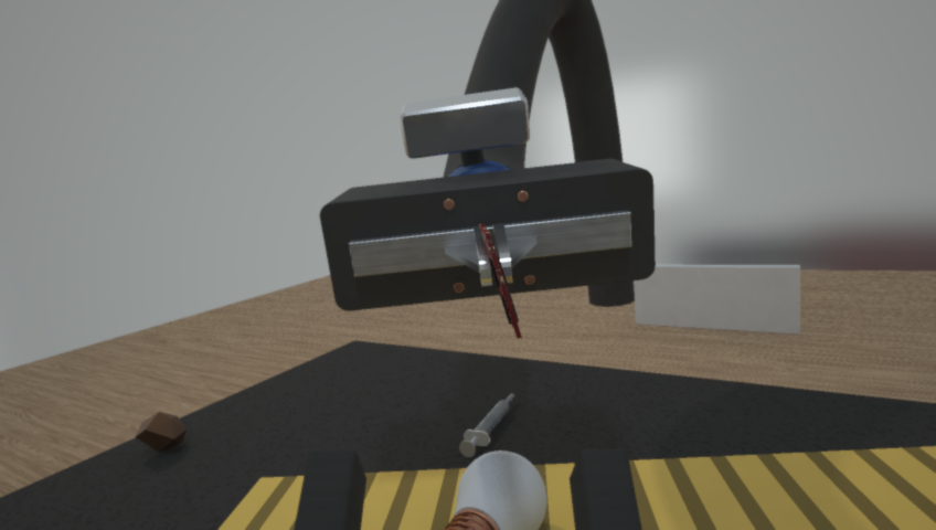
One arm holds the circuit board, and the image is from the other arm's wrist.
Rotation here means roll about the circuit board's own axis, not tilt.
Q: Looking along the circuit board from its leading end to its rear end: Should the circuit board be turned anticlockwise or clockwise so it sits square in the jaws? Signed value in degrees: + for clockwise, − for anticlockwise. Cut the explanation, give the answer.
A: +11.1

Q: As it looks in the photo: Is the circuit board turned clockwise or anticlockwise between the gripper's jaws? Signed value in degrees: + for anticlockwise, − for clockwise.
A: +11.1

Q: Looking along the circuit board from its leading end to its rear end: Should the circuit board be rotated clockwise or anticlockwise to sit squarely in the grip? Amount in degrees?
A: Clockwise, 11.1°

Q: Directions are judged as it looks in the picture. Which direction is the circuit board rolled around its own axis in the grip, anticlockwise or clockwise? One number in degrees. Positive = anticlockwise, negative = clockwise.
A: +11.1

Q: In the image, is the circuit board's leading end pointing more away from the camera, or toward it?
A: Toward
